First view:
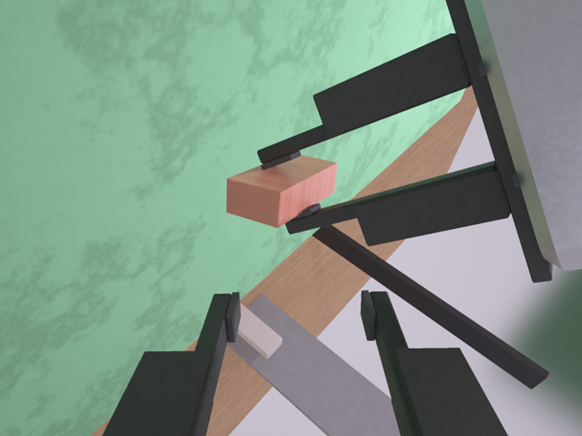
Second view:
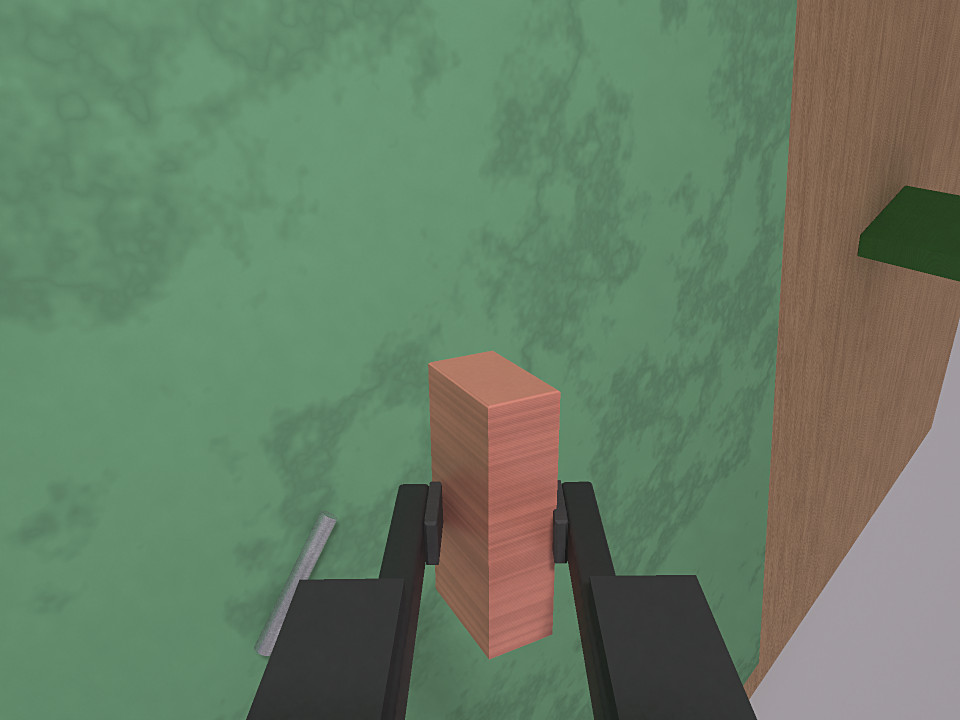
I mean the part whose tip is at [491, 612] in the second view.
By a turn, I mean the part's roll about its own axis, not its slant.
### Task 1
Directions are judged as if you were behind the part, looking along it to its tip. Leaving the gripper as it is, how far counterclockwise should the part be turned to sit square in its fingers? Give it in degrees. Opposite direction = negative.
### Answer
-29

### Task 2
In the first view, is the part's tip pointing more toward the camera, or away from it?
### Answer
toward

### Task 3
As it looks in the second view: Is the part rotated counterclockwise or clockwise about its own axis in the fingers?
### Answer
counterclockwise
